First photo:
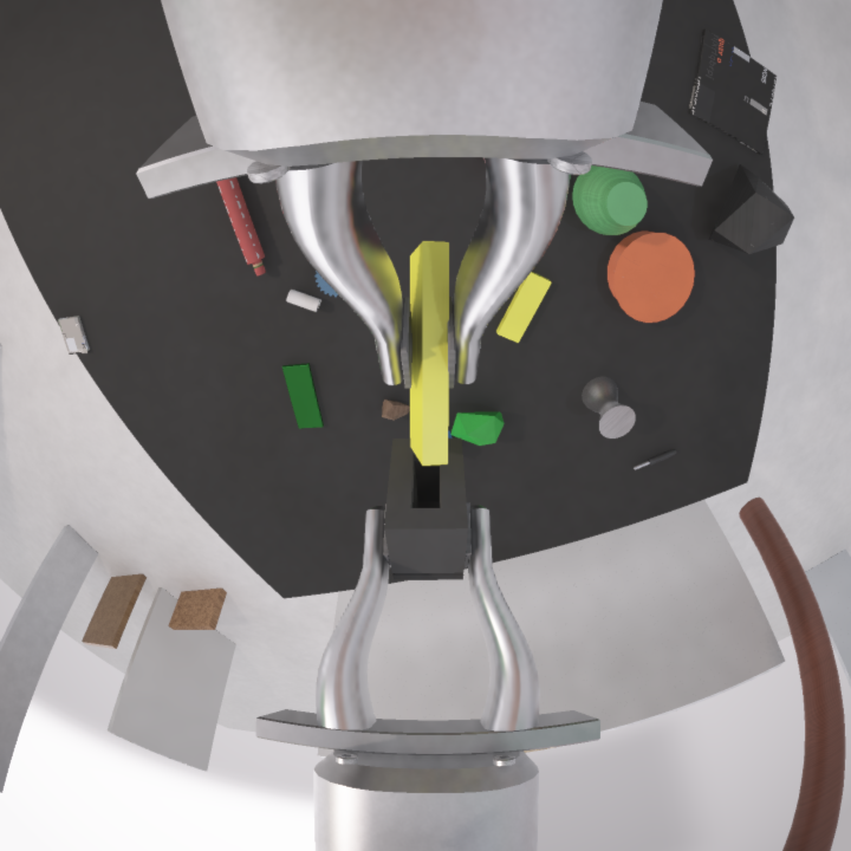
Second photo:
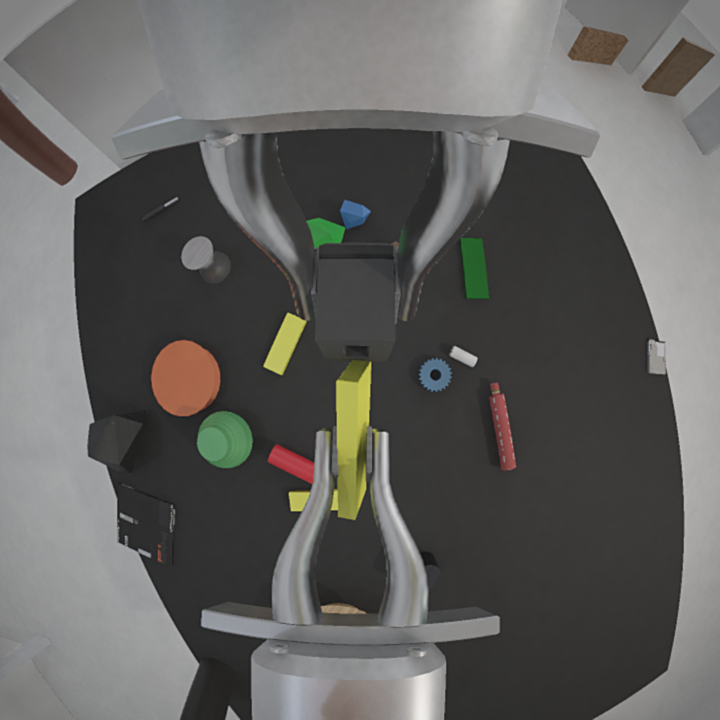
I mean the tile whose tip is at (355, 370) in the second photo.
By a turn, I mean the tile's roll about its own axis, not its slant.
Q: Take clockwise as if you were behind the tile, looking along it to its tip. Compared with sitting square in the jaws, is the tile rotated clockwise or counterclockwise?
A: counterclockwise
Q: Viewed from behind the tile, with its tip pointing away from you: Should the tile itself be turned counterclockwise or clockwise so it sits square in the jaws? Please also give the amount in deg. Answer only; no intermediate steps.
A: 13° clockwise
